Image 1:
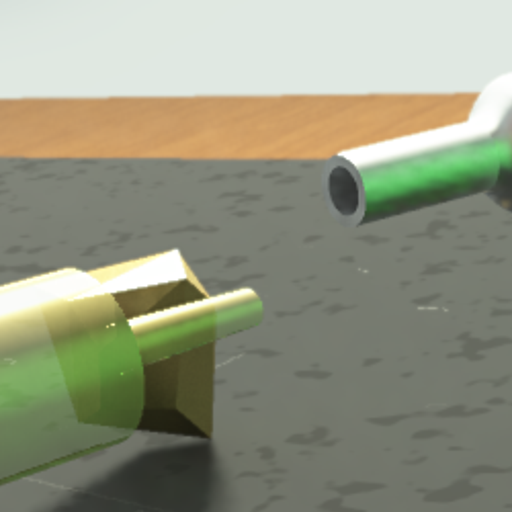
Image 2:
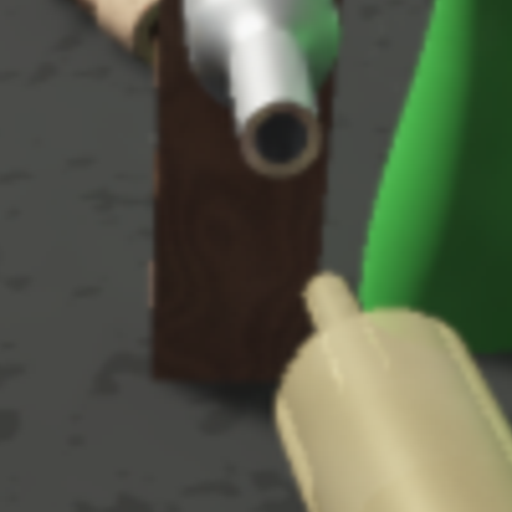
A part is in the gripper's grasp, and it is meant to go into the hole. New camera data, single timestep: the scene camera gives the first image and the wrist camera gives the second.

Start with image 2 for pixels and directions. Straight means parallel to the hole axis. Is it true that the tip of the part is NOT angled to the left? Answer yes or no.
no

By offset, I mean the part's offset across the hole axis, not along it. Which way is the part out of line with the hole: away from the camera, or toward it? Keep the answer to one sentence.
It is out of line away from the camera.
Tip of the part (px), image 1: (250, 307)
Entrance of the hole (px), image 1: (343, 191)
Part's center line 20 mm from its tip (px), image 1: (119, 348)
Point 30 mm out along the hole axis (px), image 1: (142, 242)
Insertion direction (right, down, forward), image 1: [0.78, -0.29, 0.55]
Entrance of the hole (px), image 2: (280, 138)
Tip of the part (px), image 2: (326, 293)
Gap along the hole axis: 19 mm
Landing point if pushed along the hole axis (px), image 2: (312, 219)
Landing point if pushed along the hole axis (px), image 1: (371, 272)

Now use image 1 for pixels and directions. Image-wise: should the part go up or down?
Up

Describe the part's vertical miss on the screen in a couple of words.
Too far down
